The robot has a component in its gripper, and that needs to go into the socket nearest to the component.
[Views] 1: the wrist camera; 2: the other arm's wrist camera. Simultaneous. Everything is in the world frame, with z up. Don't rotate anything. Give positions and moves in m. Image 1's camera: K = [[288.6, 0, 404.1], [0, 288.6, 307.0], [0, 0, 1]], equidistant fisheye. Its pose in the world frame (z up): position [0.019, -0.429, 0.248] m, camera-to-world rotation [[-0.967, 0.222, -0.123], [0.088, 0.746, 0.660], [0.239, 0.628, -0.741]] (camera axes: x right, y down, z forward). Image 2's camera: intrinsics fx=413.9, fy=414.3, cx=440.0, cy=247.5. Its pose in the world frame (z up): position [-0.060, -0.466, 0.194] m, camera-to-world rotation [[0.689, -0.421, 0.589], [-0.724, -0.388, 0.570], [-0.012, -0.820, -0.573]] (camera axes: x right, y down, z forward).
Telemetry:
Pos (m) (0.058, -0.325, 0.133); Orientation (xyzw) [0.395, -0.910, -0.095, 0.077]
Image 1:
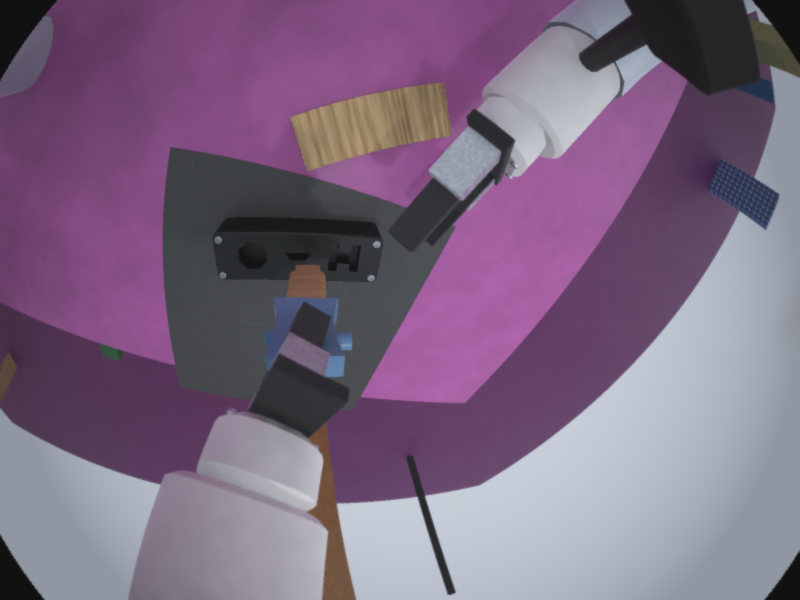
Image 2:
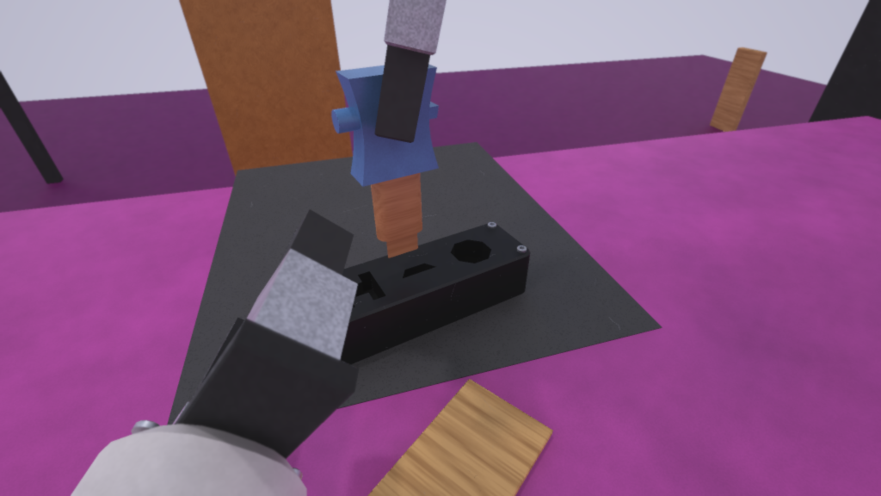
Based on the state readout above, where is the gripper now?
(0.058, -0.325, 0.133)
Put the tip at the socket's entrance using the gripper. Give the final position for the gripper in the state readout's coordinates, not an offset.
(0.066, -0.328, 0.118)
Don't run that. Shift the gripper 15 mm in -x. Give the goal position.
(0.043, -0.325, 0.133)
